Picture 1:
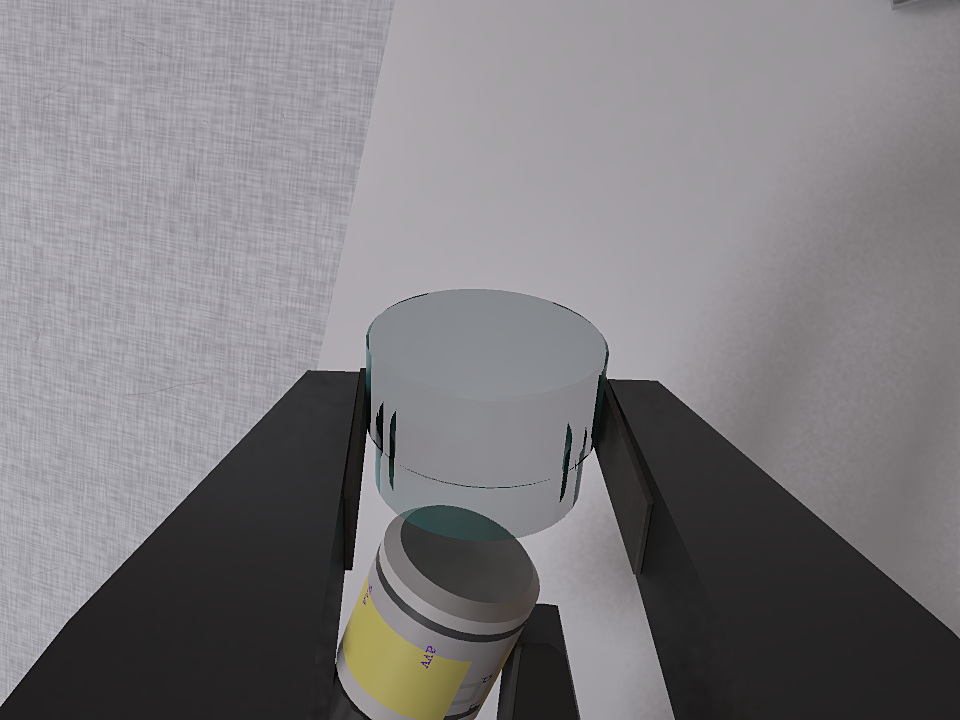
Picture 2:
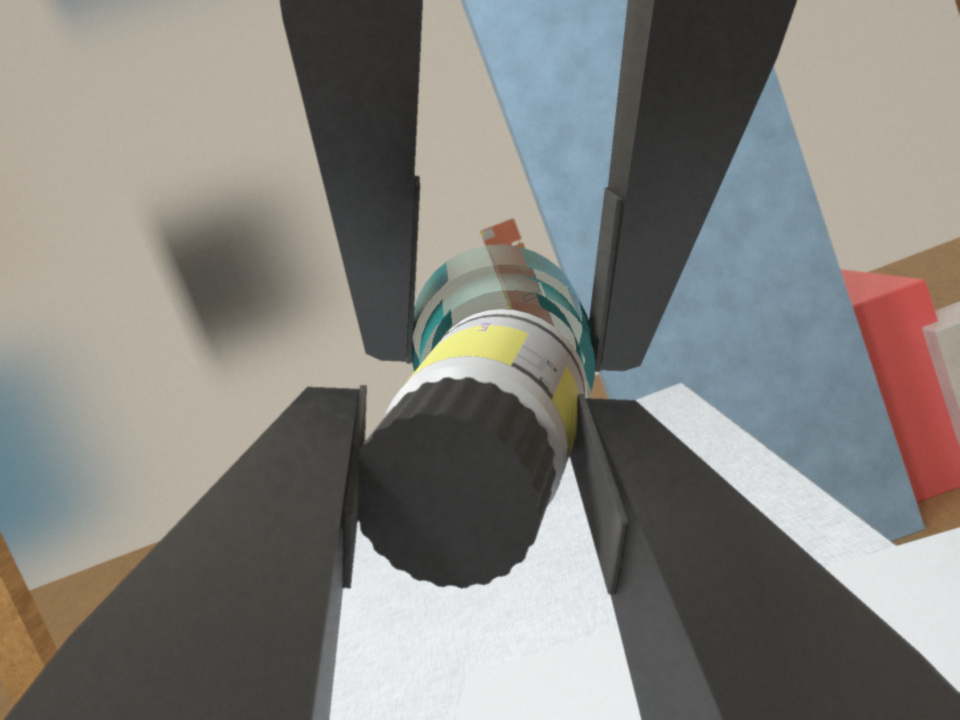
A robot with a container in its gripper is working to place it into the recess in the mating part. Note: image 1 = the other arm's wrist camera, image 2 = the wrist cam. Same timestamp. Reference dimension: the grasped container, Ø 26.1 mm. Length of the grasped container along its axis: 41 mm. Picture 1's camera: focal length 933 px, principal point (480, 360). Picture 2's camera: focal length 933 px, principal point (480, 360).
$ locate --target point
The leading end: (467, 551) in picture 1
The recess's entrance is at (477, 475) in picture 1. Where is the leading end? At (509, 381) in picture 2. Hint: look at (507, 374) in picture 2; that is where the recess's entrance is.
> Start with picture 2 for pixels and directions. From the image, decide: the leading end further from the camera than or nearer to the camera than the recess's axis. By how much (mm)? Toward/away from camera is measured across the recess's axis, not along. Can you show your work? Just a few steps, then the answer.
Picture 2: leading end at (509, 381), recess at (507, 374)
Picture 1: leading end at (467, 551), recess at (477, 475)
Let g be the gap along the axis, d the offset away from picture 2's camera, and s the offset to the right in picture 2
s ≈ 0.1 mm
In picture 2 it looks 1.2 mm out along the axis: 0.41 g + 0.91 d = 1.2
In picture 1 it looks 11.8 mm out along the axis: 0.82 g - 0.56 d + 0.11 s = 11.8
Solving: g = 11.7 mm, d = -3.9 mm
=> 3.9 mm nearer

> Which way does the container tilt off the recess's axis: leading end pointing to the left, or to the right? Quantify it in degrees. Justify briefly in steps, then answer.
Leading end at (509, 381)
30 mm back along its center line: (464, 463)
If it were straight, that would be at (530, 471)
The difference has a component of 62.2 px to the left
At about 7.37 px/mm, that's 62.2 / 7.37 = 8.4 mm
Its tail end leans asin(8.4 / 30) = 16° that way, so its leading end points to the right
=> 16 degrees right

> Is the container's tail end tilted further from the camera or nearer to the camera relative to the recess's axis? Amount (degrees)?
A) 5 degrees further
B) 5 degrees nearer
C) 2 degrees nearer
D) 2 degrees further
B

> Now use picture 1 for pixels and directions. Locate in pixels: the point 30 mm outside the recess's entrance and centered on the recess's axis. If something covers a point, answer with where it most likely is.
(466, 621)

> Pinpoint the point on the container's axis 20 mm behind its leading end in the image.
(425, 642)

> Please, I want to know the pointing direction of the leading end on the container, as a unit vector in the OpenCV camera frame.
[0.35, -0.84, -0.42]

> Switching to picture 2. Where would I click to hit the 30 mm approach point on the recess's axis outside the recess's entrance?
(526, 454)

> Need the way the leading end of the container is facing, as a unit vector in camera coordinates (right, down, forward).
[0.23, -0.35, 0.91]

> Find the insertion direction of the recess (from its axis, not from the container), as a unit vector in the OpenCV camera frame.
[-0.06, -0.39, 0.92]

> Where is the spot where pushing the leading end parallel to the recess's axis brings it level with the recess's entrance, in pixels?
(503, 354)

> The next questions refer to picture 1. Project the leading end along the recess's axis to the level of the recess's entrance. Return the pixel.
(471, 490)

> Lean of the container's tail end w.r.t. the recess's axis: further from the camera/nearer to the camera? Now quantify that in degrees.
2 degrees nearer

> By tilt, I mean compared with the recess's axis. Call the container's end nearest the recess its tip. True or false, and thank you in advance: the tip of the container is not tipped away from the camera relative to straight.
False

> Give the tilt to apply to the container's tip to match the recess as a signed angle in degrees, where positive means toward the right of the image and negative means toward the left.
-17°

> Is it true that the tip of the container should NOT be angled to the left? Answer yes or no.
no
